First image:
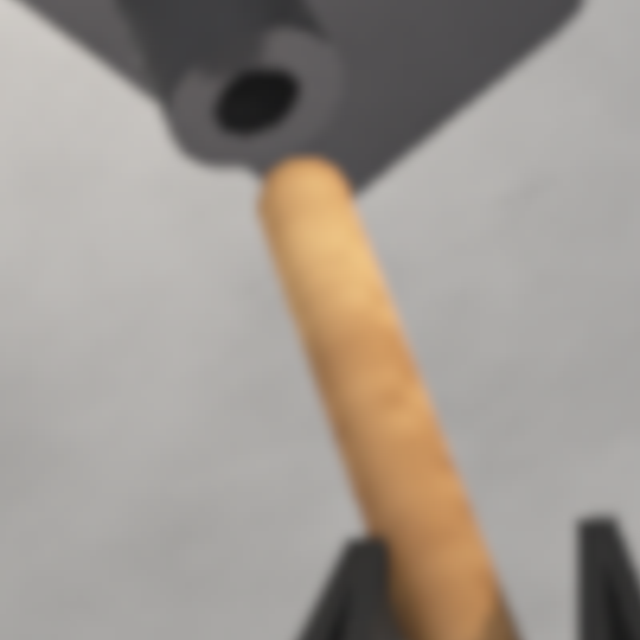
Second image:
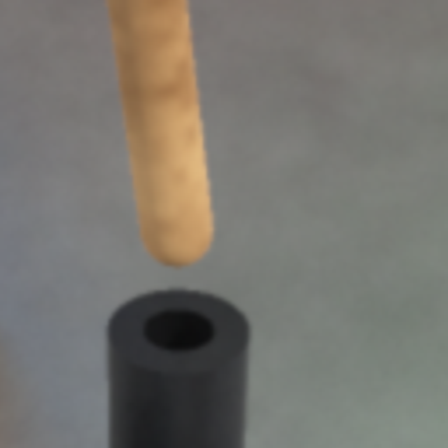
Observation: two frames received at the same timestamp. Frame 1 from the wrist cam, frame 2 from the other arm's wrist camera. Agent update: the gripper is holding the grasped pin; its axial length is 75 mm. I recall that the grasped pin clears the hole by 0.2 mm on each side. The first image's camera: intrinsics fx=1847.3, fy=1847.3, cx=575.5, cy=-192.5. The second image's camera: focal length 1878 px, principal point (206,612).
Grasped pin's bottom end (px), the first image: (290,170)
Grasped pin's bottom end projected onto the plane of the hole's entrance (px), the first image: (257,101)

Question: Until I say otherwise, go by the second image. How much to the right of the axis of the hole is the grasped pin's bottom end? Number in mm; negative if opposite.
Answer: 0.0
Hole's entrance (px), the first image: (257,101)
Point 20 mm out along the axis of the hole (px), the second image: (182,180)
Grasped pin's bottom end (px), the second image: (180,261)
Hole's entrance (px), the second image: (179,330)
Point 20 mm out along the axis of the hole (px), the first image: (329,253)

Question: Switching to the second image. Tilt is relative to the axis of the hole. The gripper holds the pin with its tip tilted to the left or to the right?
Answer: The tip is tilted to the right.
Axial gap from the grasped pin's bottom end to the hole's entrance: 9.6 mm
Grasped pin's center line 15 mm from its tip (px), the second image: (165,142)
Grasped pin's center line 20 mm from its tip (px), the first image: (358,357)
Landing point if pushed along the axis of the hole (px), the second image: (179,330)

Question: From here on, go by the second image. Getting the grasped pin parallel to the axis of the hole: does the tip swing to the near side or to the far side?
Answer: Far side
